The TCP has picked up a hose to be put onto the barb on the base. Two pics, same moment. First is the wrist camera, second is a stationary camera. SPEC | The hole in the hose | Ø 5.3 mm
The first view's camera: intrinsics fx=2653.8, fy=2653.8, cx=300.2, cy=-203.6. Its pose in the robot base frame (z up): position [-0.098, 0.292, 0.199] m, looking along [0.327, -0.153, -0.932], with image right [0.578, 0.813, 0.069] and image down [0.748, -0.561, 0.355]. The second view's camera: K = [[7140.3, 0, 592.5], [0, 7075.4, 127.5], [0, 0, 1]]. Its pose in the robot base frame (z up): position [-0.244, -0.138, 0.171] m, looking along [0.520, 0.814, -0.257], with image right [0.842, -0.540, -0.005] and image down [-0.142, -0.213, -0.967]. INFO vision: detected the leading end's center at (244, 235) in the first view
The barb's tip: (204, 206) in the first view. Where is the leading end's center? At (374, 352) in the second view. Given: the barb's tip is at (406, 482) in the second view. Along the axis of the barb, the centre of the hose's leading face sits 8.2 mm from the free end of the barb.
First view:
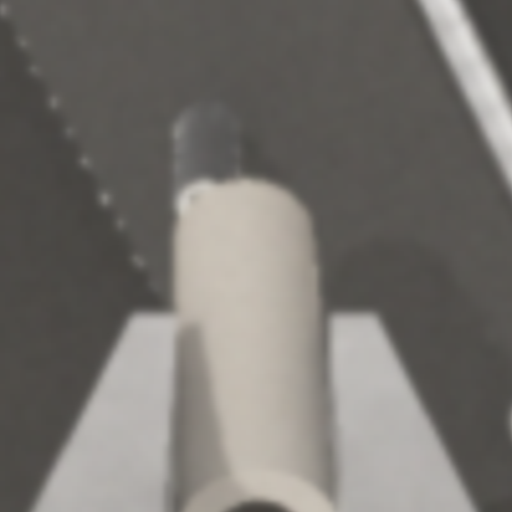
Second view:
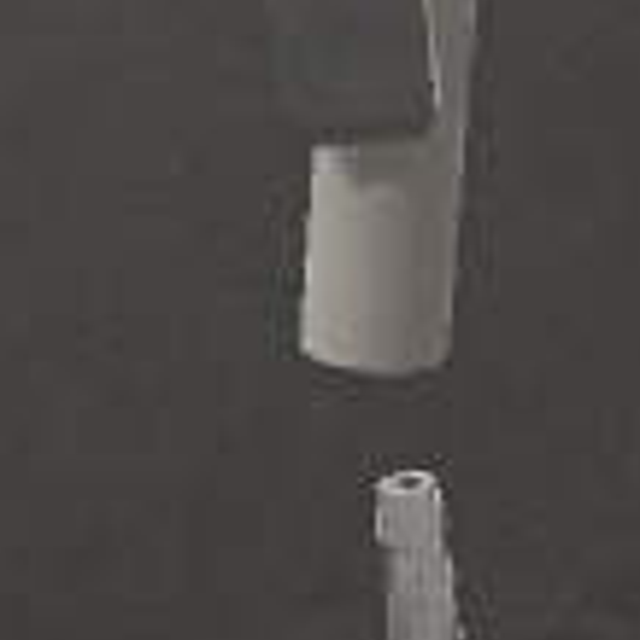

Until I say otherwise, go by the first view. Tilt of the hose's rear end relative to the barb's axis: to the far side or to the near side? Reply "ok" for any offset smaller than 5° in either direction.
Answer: Far side
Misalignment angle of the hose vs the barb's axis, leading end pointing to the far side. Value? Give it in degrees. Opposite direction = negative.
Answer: -11
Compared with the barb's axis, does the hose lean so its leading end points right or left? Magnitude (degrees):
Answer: Left, 2°
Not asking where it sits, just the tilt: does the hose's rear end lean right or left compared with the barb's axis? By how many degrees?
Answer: Right, 2°
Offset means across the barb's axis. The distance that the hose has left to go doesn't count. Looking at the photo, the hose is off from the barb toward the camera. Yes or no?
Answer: Yes
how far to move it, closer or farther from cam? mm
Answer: farther, 1.4 mm
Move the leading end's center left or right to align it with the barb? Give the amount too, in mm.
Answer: Left, 2.8 mm
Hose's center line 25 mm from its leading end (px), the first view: (255, 474)
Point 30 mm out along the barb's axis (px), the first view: (195, 402)
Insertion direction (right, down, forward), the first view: [-0.02, -0.25, 0.97]
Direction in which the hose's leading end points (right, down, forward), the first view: [-0.05, -0.43, 0.90]
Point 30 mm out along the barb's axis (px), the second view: (347, 46)
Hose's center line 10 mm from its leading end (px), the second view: (384, 206)
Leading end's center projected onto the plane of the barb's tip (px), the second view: (389, 469)
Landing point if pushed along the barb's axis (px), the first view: (244, 189)
